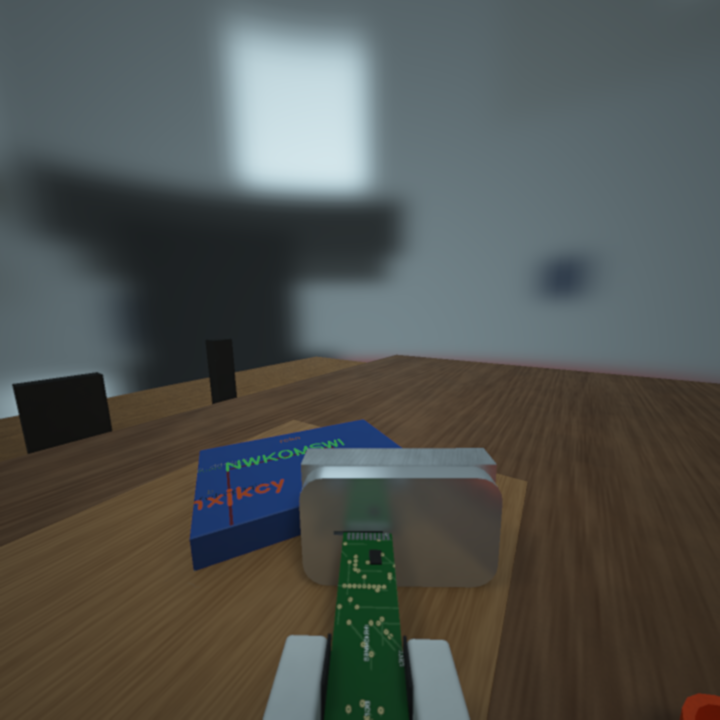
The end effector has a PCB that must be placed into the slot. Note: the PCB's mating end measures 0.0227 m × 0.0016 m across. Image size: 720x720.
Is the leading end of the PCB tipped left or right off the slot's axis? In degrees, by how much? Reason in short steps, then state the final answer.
Leading end at [367, 533]
50 mm back along its center line: [366, 668]
If it were straight, that would be at [367, 657]
The difference has a component of 0.0 px left
At about 3.29 px/mm, that's 0.0 / 3.29 = 0.0 mm
Its back end leans asin(0.0 / 50) = 0° that way
Answer: 0°
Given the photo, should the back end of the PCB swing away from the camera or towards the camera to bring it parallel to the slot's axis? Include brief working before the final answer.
If it were straight, the PCB would be seen about 40° from end-on
It's seen about 45° from end-on
Its back end leans 45 - 40 = 5° away from the camera, so its leading end points towards the camera
Answer: towards
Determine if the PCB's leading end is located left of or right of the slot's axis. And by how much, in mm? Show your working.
Leading end at [367, 533], slot at [358, 533]
Gap along the axis ≈ 1.3 mm
Pushed straight in, it lands at [367, 531]
Its miss has a component of 9.4 px right
Scale that way ≈ 2.12 px/mm
Offset = 9.4 / 2.12 = 4.4 mm
Answer: 4.4 mm right
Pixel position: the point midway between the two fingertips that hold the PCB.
[366, 656]
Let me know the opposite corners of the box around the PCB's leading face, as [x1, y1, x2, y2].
[343, 532, 391, 535]
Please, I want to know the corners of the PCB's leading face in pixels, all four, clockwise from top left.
[343, 532], [391, 533], [391, 535], [343, 534]
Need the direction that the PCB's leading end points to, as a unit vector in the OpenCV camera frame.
[0.03, -0.26, 0.97]
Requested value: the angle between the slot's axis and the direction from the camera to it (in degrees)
40
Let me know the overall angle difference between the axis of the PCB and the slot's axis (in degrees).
5
